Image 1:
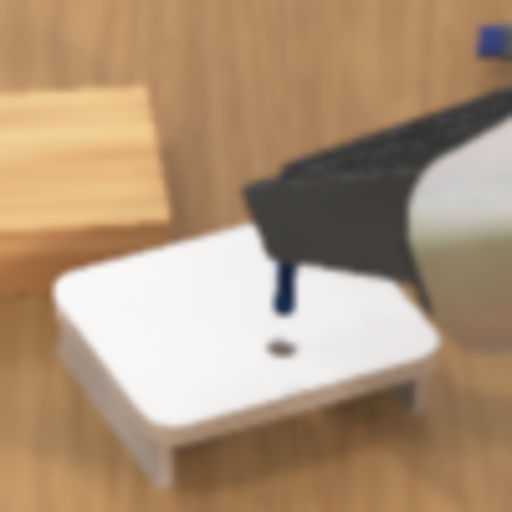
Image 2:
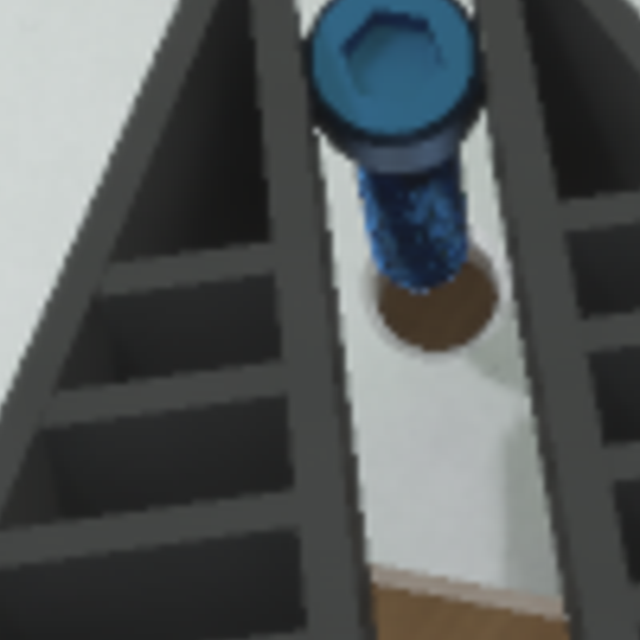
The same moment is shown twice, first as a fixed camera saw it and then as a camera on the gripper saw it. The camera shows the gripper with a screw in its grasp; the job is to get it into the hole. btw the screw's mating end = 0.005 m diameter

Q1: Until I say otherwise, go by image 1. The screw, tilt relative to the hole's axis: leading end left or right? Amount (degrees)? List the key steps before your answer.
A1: Leading end at (283, 310)
10 mm back along its center line: (286, 269)
If it were straight, that would be at (286, 269)
The difference has a component of 0.0 px right
At about 5.08 px/mm, that's 0.0 / 5.08 = 0.0 mm
Its top leans asin(0.0 / 10) = 0° that way
Answer: 0°

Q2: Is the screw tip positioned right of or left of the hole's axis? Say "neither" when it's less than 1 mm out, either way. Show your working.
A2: Leading end at (283, 310), hole at (282, 347)
Gap along the axis ≈ 9.4 mm
Pushed straight in, it lands at (281, 348)
Its miss has a component of 0.8 px left
Scale that way ≈ 4.97 px/mm
Offset = 0.8 / 4.97 = 0.2 mm
Answer: neither
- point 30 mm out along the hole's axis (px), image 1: (290, 223)
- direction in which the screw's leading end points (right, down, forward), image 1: [0.02, 0.70, 0.71]
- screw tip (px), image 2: (420, 243)
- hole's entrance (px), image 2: (436, 287)
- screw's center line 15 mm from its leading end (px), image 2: (407, 155)
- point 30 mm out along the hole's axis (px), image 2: (413, 110)
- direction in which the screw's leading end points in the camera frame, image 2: [0.06, 0.40, 0.91]
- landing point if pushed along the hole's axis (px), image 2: (427, 293)
